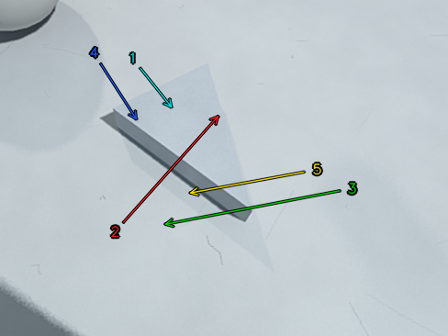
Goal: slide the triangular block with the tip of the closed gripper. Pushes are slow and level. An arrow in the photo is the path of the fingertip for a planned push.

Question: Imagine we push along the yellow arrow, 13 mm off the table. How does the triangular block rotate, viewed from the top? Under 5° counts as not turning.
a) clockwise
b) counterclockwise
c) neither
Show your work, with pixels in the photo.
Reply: The push goes from (304, 171) to (190, 192).
In the photo, it goes mostly left.
The center of mass is at (187, 131). Projected to the push's height, it's at (188, 126).
The push's line passes below the center of mass.
Pushing left, below the center of mass, turns it clockwise.
Answer: a
